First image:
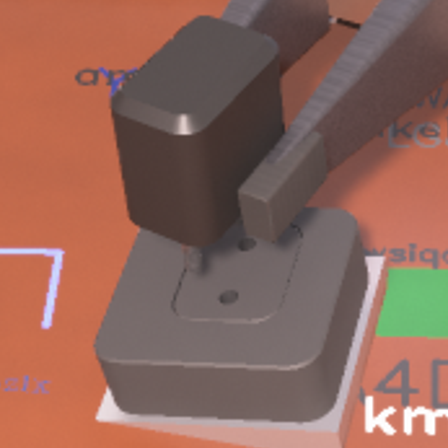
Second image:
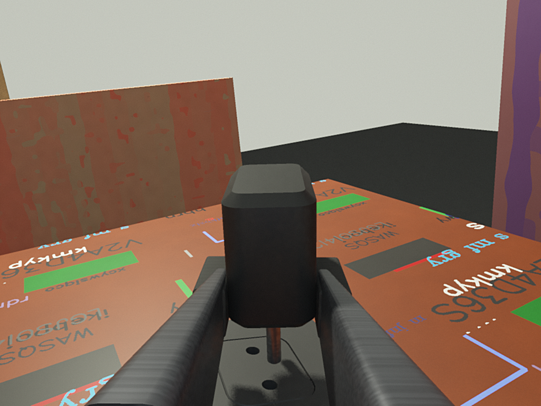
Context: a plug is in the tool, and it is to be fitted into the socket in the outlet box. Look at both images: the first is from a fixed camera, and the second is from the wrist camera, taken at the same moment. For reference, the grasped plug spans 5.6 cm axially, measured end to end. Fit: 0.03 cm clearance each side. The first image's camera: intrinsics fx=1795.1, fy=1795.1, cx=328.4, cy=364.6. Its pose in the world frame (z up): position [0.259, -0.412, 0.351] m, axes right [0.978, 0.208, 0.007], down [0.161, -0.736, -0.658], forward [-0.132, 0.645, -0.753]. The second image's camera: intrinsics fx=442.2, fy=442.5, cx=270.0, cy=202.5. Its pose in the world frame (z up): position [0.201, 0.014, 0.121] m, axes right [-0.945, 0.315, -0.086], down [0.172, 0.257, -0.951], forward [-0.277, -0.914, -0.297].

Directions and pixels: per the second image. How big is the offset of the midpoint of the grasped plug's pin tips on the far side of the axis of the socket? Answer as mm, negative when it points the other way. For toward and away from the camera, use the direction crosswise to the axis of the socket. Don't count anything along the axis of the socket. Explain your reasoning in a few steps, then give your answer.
The second image: tip at (274, 342), socket at (260, 366)
The first image: tip at (215, 245), socket at (237, 270)
Let g be the gap along the axis, d the offset away from the second image's camera, and s the offset to the right in the second image
s ≈ 3.7 mm
In the second image it looks 7.9 mm out along the axis: 0.83 g + 0.56 d - 0.01 s = 7.9
In the first image it looks 7.6 mm out along the axis: 0.74 g - 0.46 d + 0.49 s = 7.6
Solving: g = 8.7 mm, d = 1.3 mm
So: 1.3
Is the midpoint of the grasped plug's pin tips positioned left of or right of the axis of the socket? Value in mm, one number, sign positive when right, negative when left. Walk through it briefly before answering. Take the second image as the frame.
Tip at (274, 342), socket at (260, 366)
Gap along the axis ≈ 8.6 mm
Pushed straight in, it lands at (272, 365)
Its miss has a component of 11.1 px right
Scale that way ≈ 3.0 px/mm
Offset = 11.1 / 3.0 = 3.7 mm
So: 3.7
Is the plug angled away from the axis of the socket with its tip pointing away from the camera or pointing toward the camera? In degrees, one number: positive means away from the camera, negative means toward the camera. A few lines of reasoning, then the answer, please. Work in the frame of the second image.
If it were straight, the plug would be seen about 59° from end-on
It's seen about 55° from end-on
Its rear end leans 59 - 55 = 4° toward the camera, so its tip points away from the camera
So: 4
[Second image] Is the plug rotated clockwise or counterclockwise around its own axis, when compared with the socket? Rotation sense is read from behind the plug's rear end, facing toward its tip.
Clockwise
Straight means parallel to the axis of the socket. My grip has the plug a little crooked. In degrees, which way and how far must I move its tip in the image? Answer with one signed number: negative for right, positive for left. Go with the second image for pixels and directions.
7°
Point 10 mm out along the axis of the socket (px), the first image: (229, 241)
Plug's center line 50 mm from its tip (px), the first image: (196, 86)
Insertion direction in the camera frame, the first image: [0.17, 0.68, 0.72]
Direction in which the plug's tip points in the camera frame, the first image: [0.04, 0.68, 0.73]
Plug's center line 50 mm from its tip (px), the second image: (269, 197)
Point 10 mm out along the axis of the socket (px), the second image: (263, 339)
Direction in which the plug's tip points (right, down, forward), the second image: [0.03, 0.95, 0.30]
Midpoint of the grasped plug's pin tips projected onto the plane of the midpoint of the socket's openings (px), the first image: (222, 270)
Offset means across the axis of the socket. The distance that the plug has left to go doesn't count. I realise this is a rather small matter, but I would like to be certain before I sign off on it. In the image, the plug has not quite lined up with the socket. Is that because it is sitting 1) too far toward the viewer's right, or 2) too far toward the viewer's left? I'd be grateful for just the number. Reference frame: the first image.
2
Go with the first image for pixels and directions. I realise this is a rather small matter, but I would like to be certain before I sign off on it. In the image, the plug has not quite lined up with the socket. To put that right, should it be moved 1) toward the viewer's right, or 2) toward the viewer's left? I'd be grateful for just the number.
1
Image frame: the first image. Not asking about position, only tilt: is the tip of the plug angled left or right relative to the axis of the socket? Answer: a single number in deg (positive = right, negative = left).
-7
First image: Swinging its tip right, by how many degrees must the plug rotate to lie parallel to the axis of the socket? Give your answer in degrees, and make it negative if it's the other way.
7
